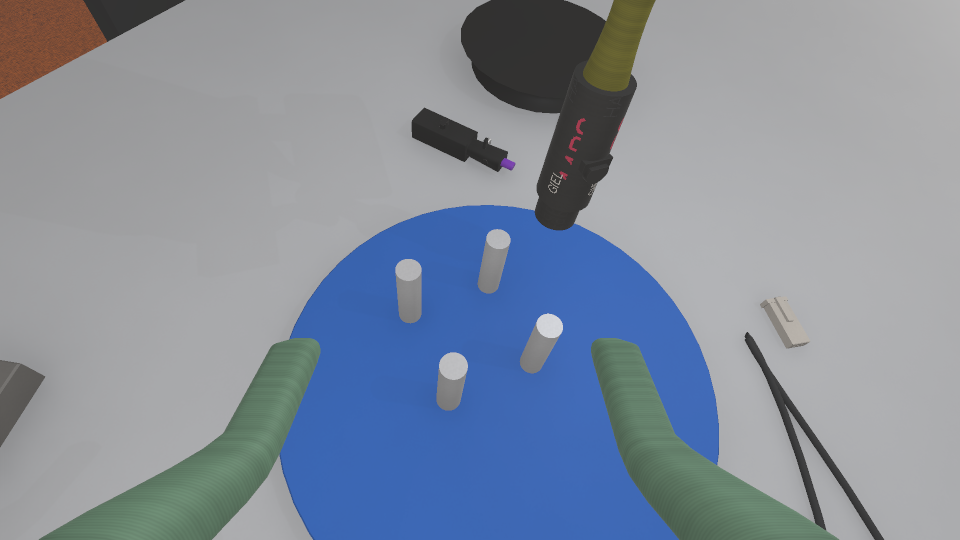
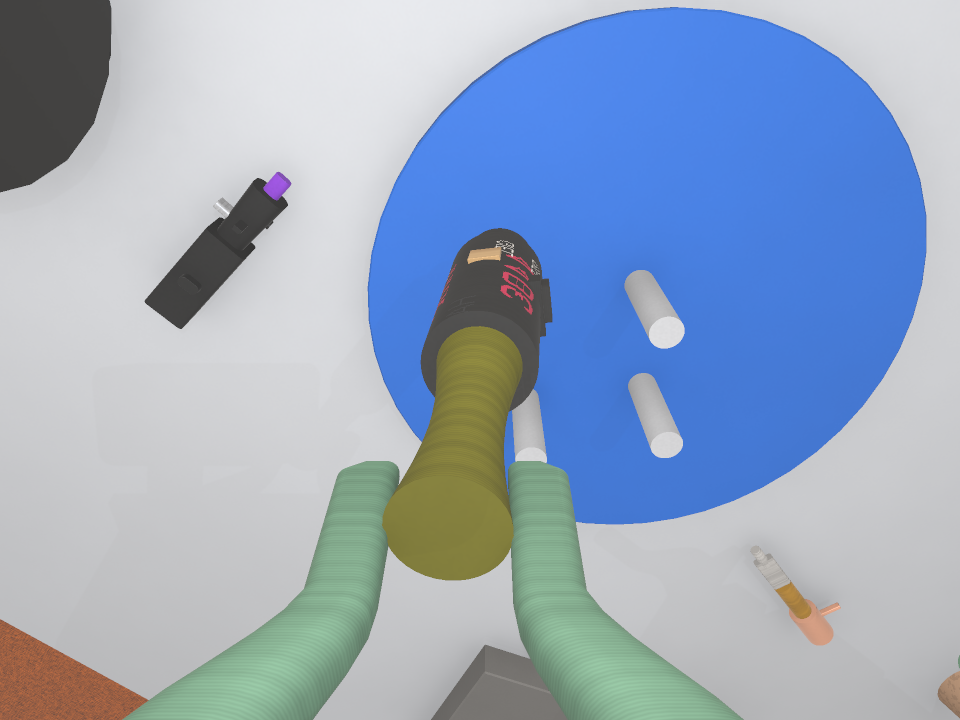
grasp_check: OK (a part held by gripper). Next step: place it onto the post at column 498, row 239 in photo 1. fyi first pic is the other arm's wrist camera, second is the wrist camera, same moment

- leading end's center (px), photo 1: (554, 215)
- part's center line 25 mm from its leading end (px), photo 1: (573, 164)
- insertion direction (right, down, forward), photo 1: [-0.10, 0.53, 0.84]
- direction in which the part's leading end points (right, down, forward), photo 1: [-0.13, 0.60, 0.79]
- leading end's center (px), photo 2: (499, 261)
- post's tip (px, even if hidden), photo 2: (517, 351)
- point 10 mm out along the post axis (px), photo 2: (518, 370)
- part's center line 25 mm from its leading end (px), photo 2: (492, 296)
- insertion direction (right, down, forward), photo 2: [0.00, -0.49, 0.87]
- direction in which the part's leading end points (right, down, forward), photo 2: [0.07, -0.44, 0.90]
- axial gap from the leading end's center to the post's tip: 0.9 mm
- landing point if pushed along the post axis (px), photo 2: (499, 259)
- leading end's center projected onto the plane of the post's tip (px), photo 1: (554, 216)

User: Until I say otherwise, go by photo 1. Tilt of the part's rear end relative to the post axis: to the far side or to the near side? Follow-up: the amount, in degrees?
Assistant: 5 degrees to the far side

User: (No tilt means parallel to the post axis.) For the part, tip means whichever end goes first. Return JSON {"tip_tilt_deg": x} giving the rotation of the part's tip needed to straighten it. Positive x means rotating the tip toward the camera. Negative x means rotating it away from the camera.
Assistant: {"tip_tilt_deg": -5}

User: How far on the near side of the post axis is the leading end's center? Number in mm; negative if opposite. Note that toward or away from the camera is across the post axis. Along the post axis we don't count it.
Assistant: -17.4

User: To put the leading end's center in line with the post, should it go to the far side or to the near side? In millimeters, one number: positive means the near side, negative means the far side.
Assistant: 17.4

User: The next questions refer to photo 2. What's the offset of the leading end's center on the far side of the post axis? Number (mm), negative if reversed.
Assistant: -24.4

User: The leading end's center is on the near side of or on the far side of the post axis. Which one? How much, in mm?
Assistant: 24.4 mm to the near side
